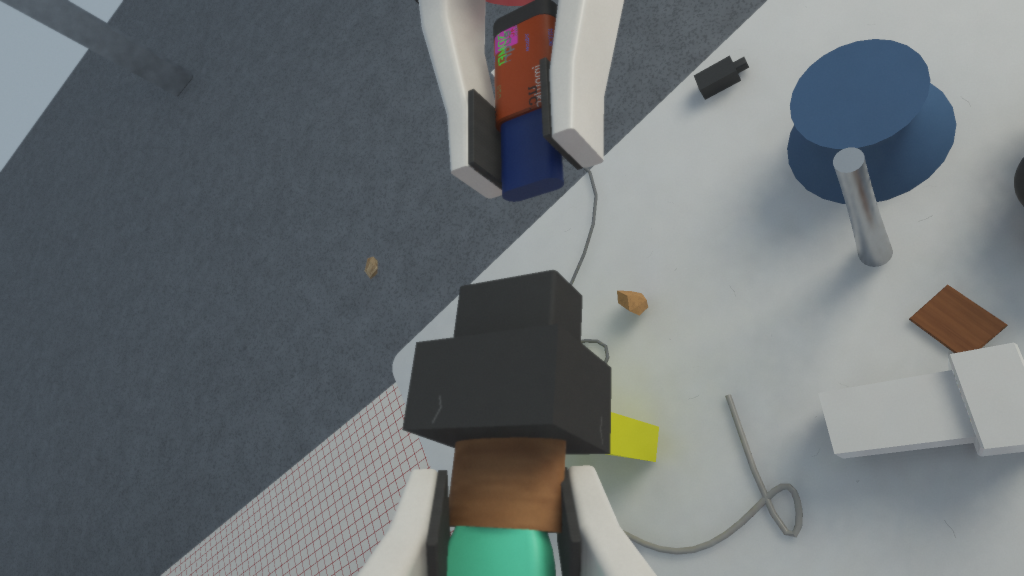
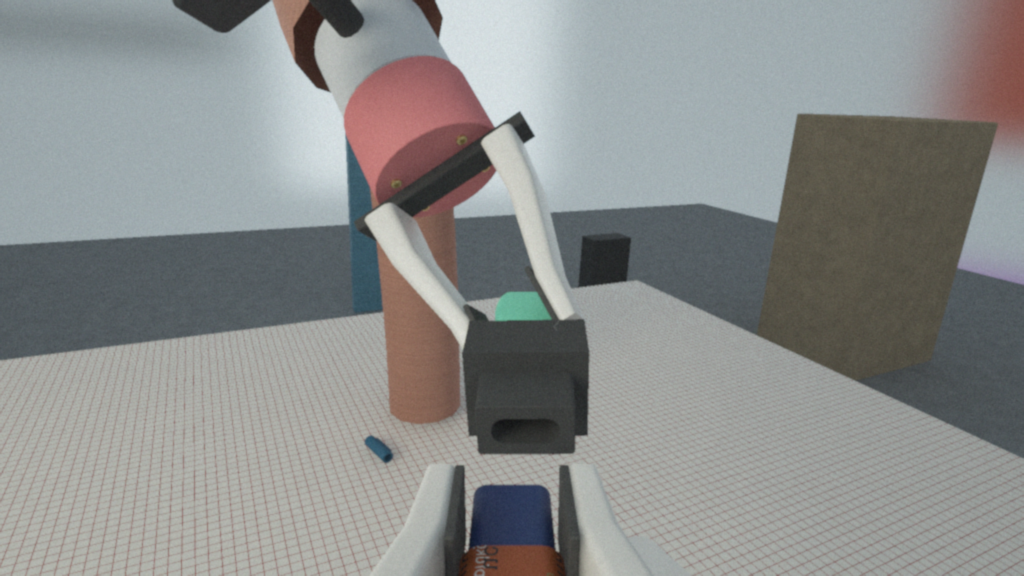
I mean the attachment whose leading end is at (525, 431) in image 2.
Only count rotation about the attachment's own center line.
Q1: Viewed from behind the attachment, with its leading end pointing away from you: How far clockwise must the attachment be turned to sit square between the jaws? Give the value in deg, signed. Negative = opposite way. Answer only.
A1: 30
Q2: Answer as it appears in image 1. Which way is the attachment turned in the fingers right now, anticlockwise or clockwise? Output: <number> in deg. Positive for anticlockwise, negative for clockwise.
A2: 30
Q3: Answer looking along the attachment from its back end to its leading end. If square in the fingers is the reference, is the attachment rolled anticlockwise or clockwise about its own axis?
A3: anticlockwise
